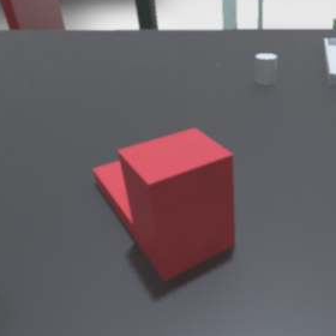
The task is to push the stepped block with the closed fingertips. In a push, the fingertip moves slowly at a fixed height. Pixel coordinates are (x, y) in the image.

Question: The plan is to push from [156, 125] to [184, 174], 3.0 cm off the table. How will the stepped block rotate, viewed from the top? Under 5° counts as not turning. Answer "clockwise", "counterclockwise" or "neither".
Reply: clockwise
